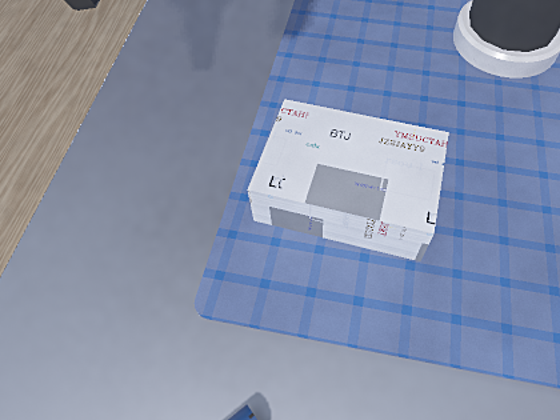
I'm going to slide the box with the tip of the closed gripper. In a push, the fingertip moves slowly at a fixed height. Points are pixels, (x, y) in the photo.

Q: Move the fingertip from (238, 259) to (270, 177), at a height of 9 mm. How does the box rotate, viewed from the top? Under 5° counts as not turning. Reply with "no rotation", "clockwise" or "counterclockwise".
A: clockwise
